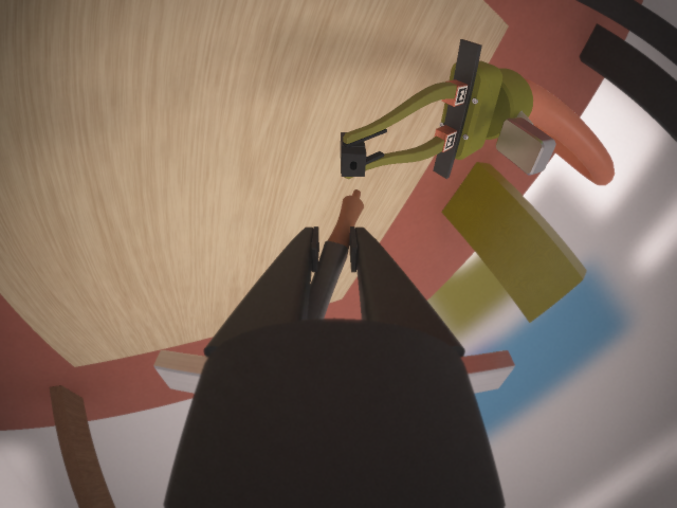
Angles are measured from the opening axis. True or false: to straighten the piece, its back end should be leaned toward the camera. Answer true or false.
true
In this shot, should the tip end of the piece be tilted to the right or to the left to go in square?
It should be tilted to the left.
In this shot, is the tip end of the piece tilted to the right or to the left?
It's tilted to the right.
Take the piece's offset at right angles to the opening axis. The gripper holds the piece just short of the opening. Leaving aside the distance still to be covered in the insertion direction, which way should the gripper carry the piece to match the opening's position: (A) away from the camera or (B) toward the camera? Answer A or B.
A
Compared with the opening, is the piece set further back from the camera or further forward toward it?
Further forward
